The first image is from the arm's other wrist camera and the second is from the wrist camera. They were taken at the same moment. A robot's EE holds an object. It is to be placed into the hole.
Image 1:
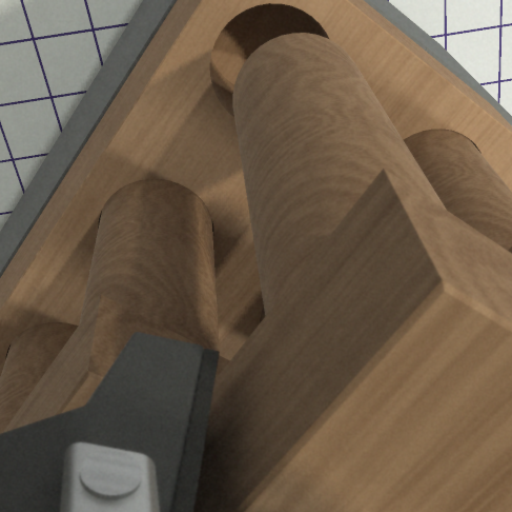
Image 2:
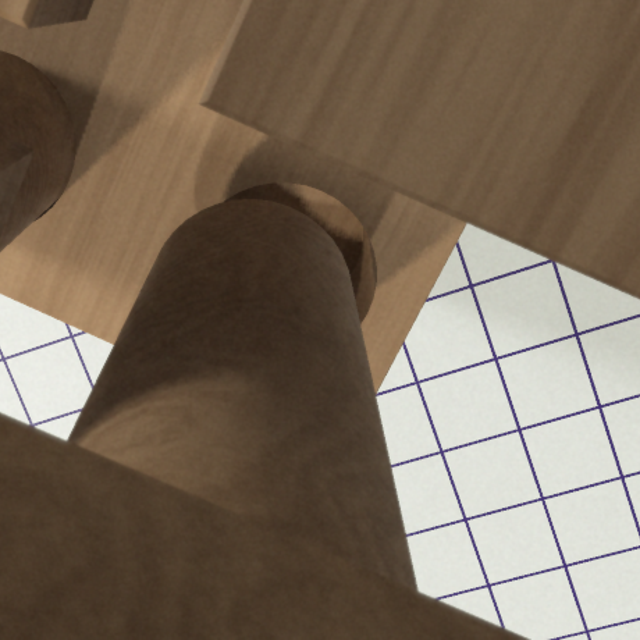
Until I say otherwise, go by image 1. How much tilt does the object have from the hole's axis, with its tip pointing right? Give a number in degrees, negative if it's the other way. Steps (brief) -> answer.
Tip at (297, 97)
50 mm back along its center line: (330, 187)
If it were straight, that would be at (330, 187)
The difference has a component of 0.7 px right
At about 5.5 px/mm, that's 0.7 / 5.5 = 0.1 mm
Its rear end leans asin(0.1 / 50) = 0° that way
Answer: 0
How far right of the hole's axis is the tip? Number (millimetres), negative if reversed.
3.4
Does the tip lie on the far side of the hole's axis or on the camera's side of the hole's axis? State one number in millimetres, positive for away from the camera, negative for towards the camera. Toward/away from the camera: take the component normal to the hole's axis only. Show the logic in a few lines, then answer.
Image 1: tip at (297, 97), hole at (273, 69)
Image 2: tip at (249, 294), hole at (280, 275)
Let g be the gap along the axis, d the offset away from image 1's camera, and s the offset to the right in image 1
s ≈ 3.4 mm
In image 1 it looks 7.7 mm out along the axis: 0.3 g + 0.95 d - 0.03 s = 7.7
In image 2 it looks 3.0 mm out along the axis: 0.27 g - 0.83 d + 0.5 s = 3.0
Solving: g = 15.3 mm, d = 3.4 mm
Answer: 3.4
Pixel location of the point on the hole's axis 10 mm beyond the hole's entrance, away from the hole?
(277, 81)
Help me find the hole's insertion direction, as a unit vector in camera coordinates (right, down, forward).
[-0.12, -0.55, 0.83]
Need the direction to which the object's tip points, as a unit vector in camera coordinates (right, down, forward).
[-0.12, -0.55, 0.83]
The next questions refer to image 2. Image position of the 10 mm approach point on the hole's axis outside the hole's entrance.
(280, 292)
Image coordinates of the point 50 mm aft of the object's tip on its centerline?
(233, 428)
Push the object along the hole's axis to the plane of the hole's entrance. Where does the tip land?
(252, 268)
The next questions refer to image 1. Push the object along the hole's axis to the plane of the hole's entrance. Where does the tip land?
(290, 77)
